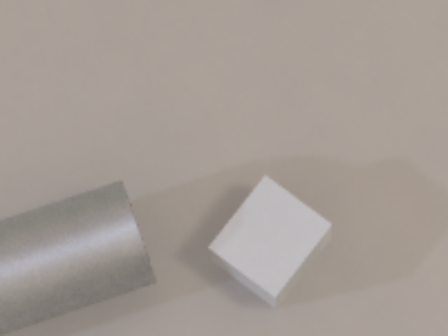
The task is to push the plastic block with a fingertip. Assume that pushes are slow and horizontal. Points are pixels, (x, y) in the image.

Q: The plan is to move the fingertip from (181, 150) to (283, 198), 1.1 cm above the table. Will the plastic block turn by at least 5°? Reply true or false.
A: true
